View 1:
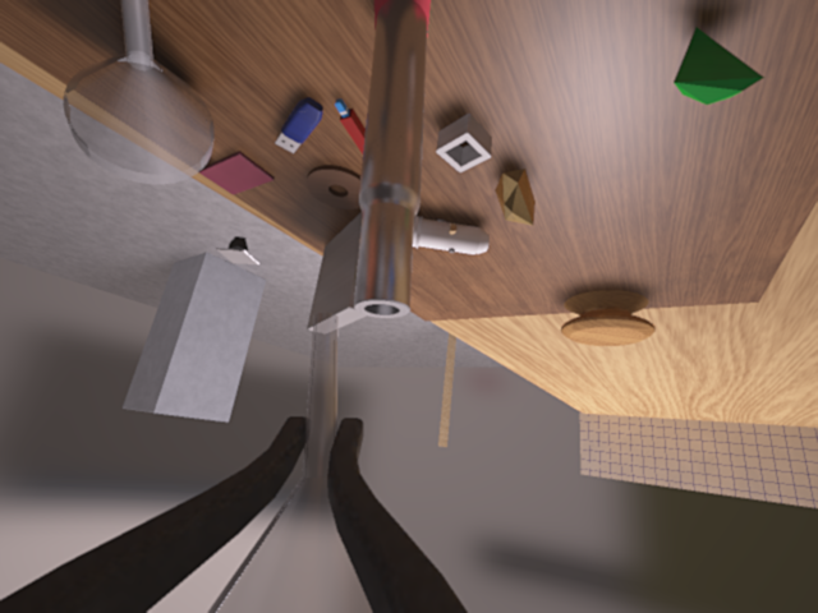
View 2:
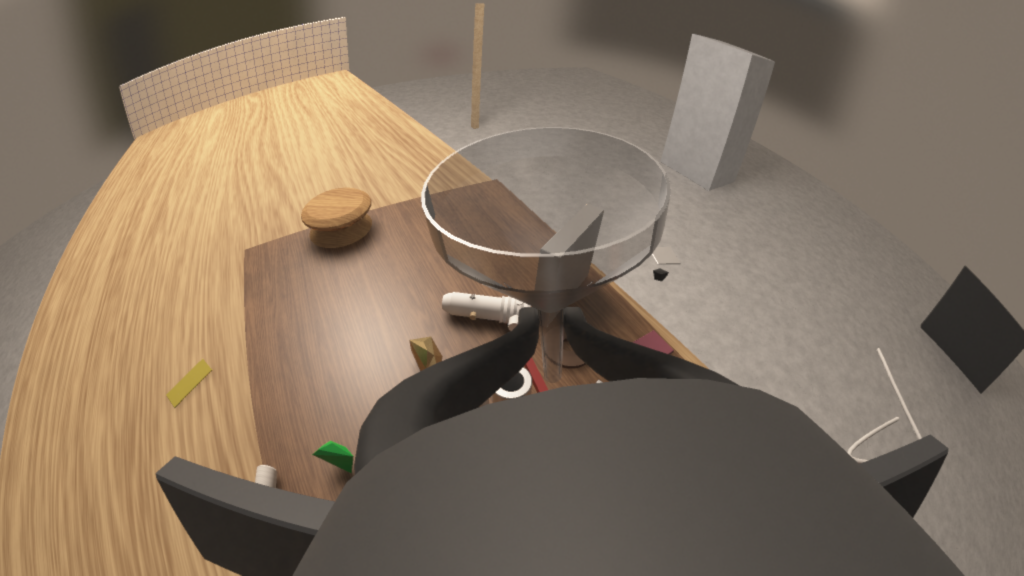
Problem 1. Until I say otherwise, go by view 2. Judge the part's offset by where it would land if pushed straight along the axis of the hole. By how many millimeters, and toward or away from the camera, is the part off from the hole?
2 mm away from the camera.
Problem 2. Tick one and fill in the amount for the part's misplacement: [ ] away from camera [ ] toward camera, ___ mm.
Away from camera, 2 mm
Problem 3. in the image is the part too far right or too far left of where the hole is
too far right
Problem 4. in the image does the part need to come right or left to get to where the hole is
left
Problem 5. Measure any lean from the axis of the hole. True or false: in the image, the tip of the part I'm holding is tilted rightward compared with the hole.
True
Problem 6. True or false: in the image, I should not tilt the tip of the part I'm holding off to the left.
False
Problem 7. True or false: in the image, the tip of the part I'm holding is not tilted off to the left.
True
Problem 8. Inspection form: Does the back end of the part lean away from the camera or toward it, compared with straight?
The back end leans 3° toward the camera.
